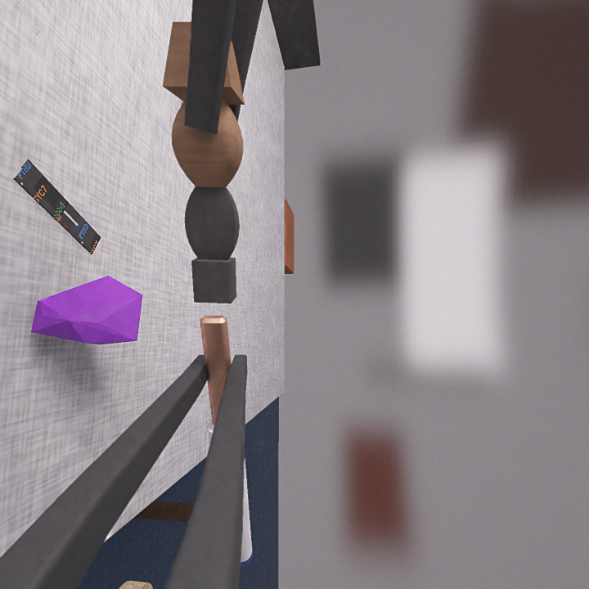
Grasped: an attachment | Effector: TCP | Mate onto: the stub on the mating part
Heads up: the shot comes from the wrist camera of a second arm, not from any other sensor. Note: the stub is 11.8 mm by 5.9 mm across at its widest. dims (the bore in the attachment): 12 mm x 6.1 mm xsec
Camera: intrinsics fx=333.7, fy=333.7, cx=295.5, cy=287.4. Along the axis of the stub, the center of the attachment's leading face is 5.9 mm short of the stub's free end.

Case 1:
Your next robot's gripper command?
Tilt the attachment's tail end 3.0° left and 6.2° towards the camera, pivoting on its leading end. Twist it 3.1° counterclockwise, as seen from its tail end. Shift the attachment 2 mm left and 5 mm towards the camera. Then push it straight on.
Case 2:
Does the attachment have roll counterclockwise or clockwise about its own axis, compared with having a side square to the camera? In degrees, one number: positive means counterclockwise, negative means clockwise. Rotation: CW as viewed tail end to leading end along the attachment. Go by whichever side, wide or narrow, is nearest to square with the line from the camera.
-16.8
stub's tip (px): (213, 316)
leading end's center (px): (215, 299)
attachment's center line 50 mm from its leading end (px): (210, 180)
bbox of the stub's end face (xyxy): [202, 315, 223, 318]
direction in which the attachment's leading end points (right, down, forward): [-0.02, 0.96, 0.27]
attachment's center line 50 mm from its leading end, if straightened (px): (204, 181)
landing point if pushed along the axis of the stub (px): (217, 311)
